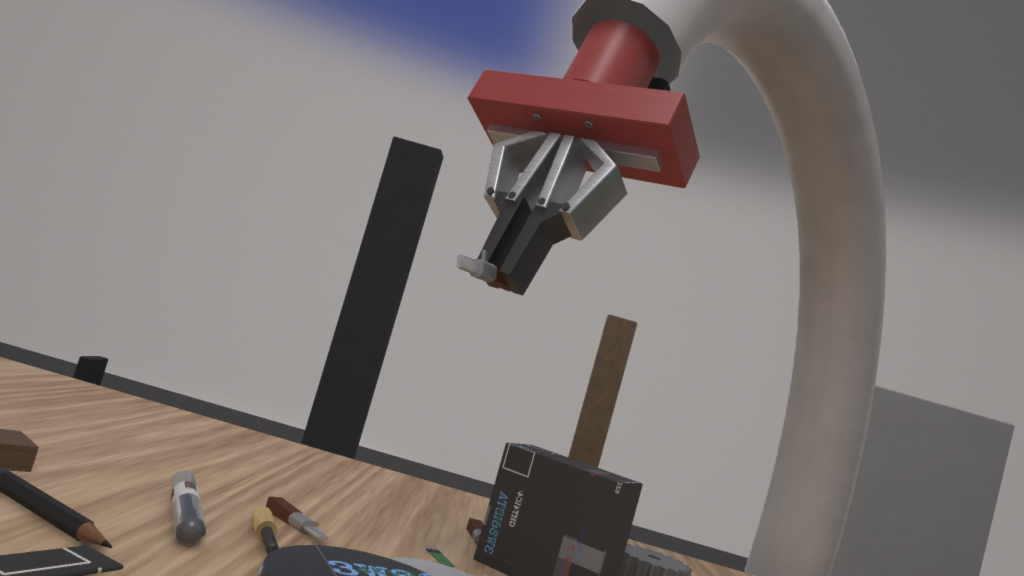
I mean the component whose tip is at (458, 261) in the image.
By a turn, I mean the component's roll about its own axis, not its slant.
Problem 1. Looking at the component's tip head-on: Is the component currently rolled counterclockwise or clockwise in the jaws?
Counterclockwise
